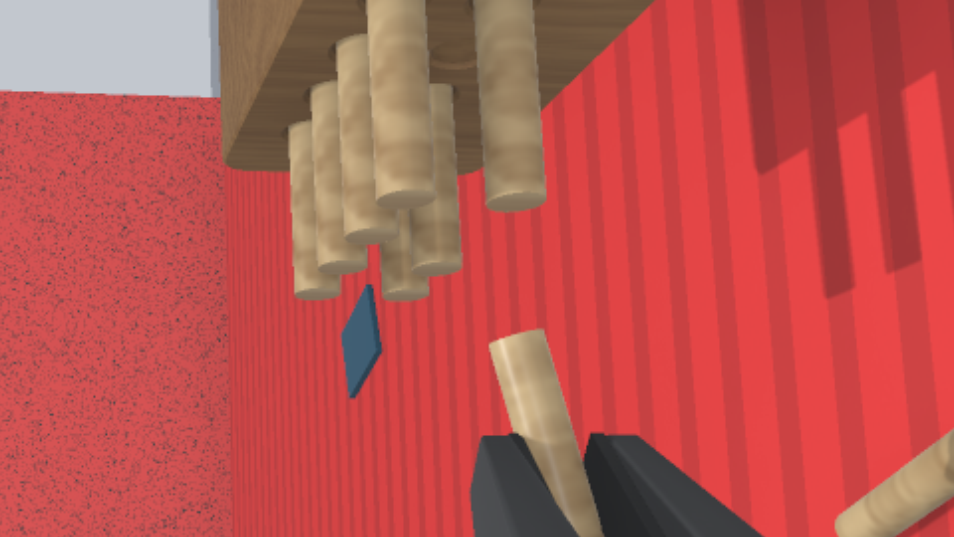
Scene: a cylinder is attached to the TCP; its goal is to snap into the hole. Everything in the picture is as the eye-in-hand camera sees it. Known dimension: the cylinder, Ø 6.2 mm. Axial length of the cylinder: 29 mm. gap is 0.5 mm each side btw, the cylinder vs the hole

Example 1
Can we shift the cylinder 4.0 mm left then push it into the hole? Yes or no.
No. Tilt the cylinder's tail end 12° left and 5° toward the camera, pivoting on its tip. Then make that move, and guide it straight in.

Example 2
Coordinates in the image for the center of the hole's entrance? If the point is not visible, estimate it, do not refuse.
(462, 53)

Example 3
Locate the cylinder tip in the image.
(515, 337)

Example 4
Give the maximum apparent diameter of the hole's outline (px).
63 px

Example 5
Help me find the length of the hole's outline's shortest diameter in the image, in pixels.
26 px

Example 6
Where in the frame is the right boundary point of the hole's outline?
(493, 49)

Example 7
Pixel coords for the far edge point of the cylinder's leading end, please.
(515, 341)

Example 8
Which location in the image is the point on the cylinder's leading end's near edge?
(516, 333)

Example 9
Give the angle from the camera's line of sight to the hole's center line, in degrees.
65°

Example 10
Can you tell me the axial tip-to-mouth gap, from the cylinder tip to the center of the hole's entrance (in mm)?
35.1 mm

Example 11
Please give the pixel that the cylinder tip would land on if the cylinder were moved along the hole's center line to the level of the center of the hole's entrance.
(496, 48)
